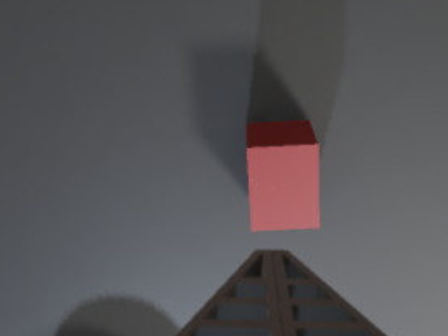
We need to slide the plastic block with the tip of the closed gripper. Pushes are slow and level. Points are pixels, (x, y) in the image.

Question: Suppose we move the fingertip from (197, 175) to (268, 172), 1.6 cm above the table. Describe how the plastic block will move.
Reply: It slides along with almost no turn.
